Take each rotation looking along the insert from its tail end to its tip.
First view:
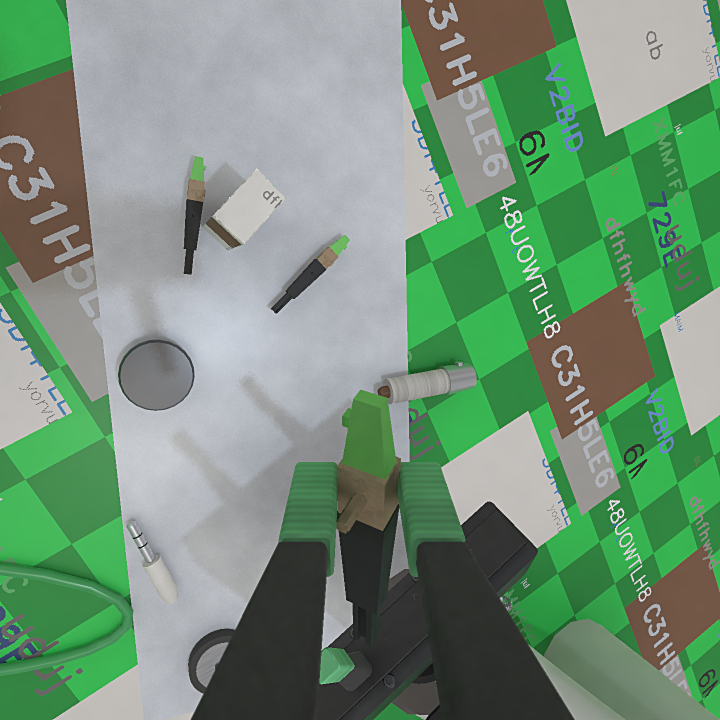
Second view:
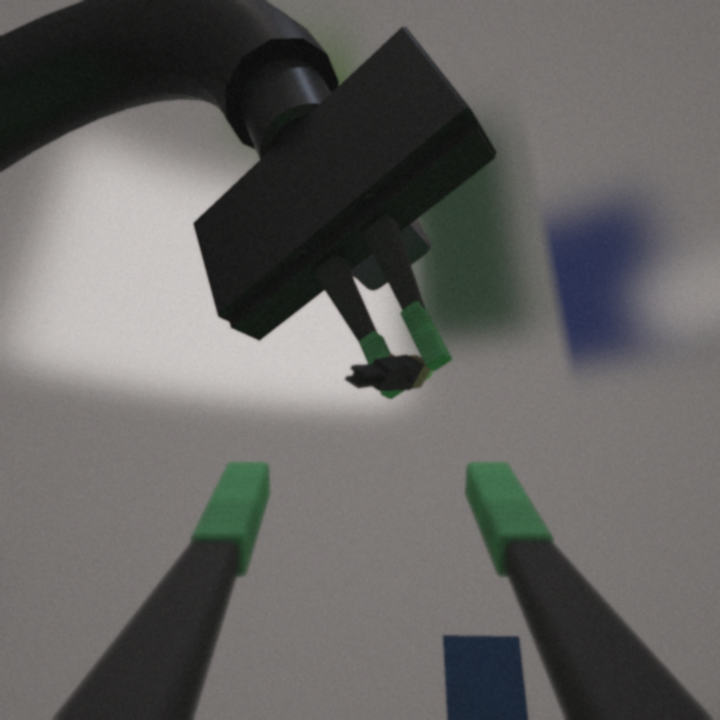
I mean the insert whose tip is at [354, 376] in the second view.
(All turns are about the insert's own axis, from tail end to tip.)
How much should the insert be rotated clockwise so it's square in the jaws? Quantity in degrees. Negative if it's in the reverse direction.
-27
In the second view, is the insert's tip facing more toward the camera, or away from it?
toward
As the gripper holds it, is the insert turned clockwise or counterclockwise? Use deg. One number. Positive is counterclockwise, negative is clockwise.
-27
